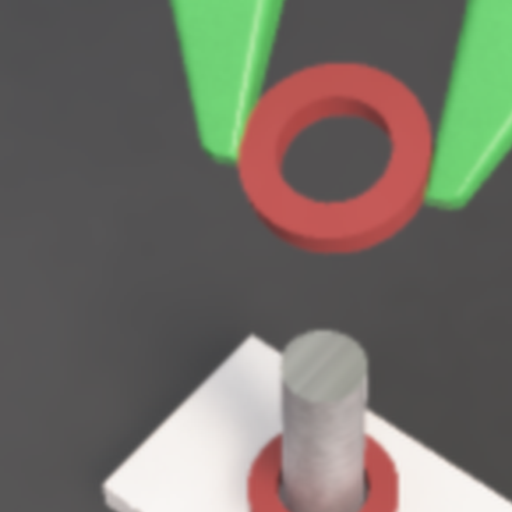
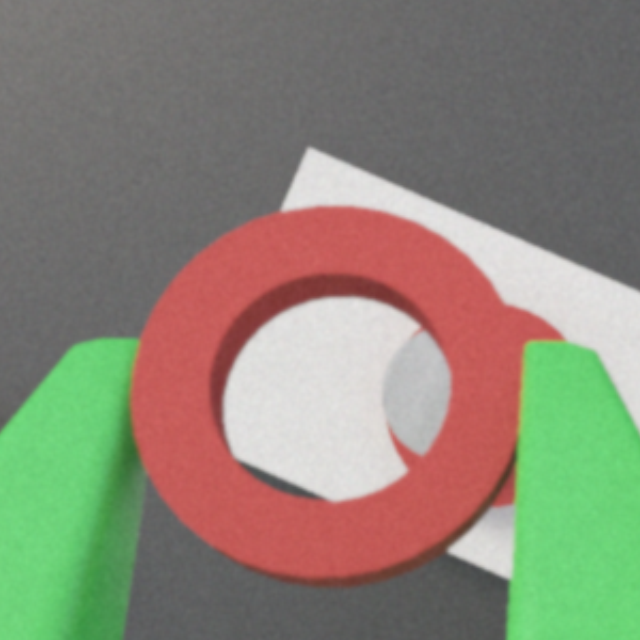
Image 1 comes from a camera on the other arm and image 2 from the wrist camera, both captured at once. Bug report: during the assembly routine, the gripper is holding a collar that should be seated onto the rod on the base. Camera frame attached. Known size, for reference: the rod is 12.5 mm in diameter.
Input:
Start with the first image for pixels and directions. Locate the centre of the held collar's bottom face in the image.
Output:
(338, 166)
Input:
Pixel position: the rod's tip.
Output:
(323, 366)
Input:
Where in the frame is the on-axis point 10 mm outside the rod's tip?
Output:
(323, 323)
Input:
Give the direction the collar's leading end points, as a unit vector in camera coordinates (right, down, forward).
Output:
[0.14, 0.31, 0.94]
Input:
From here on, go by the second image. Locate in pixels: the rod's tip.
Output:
(448, 393)
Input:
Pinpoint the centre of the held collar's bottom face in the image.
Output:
(340, 404)
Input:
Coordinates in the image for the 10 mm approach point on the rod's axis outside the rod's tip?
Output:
(431, 388)
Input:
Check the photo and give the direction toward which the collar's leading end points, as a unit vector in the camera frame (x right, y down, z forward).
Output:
[-0.06, 0.26, 0.97]
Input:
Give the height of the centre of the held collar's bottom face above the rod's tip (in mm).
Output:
39.4 mm
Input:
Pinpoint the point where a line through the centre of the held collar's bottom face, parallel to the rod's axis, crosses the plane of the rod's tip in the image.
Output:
(434, 419)
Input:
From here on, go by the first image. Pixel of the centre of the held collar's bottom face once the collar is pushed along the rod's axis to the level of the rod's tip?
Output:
(336, 354)
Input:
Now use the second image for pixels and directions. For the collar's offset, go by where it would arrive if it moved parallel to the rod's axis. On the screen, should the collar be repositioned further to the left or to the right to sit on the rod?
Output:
It should be repositioned further to the right.
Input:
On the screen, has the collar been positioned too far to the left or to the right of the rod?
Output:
It has been positioned too far to the left.
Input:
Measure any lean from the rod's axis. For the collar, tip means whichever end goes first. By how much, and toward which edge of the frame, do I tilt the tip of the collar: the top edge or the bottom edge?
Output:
15° toward the top edge
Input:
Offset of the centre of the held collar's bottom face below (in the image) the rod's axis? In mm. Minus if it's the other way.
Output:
2.4
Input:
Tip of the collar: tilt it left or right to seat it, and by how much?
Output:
Right by 4°
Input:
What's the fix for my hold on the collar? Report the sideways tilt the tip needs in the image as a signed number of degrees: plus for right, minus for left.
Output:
4°
